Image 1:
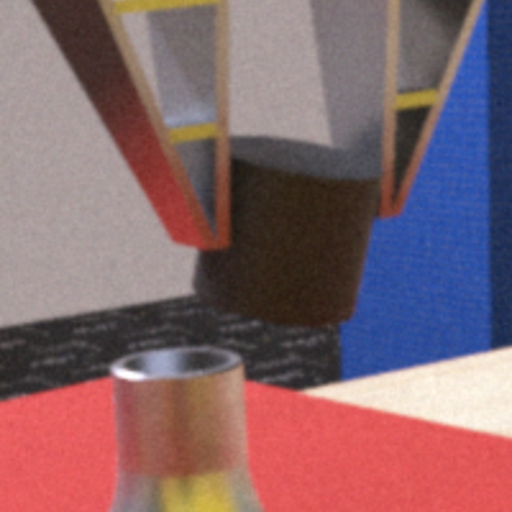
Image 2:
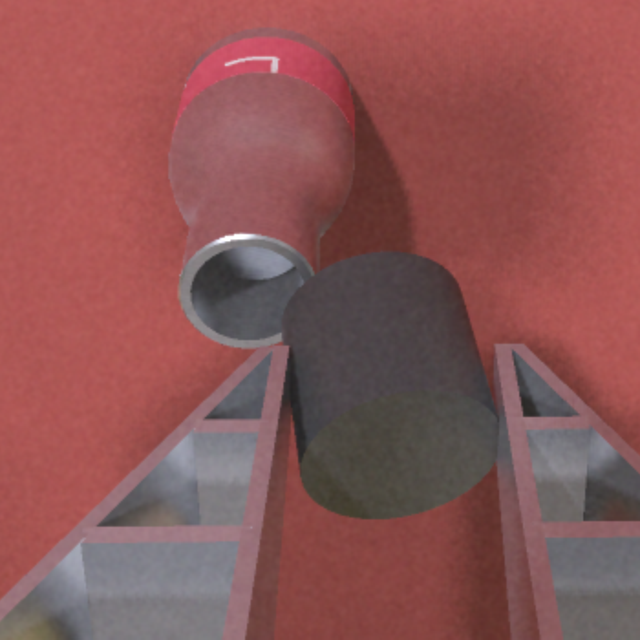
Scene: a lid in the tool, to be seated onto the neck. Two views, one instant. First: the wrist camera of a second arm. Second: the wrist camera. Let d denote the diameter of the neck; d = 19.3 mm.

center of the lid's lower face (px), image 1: (272, 300)
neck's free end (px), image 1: (176, 361)
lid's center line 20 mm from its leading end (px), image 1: (297, 169)
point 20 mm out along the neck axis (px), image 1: (169, 225)
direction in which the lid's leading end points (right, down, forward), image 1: [-0.14, 0.93, 0.35]
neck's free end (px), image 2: (248, 294)
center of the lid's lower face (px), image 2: (372, 315)
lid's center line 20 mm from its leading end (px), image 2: (399, 443)
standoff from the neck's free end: 6.7 mm
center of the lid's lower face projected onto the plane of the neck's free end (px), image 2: (371, 284)
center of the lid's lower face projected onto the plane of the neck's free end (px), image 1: (274, 344)
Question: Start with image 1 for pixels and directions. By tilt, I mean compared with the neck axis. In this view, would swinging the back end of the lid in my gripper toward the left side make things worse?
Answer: No
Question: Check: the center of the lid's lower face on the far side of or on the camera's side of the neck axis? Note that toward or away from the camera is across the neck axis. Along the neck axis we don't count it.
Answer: far side
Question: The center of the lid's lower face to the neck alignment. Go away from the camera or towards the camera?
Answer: towards
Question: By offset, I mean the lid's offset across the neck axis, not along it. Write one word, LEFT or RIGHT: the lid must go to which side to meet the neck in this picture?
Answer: LEFT
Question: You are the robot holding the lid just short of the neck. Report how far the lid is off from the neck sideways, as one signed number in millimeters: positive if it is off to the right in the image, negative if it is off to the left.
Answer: +14.5 mm
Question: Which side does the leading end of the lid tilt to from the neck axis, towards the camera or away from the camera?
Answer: away
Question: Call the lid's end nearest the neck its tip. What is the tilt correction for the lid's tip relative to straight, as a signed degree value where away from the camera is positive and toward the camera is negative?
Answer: -6°
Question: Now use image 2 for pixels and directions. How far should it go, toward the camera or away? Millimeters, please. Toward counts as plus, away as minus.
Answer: -2.0 mm
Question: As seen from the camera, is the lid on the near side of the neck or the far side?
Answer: near
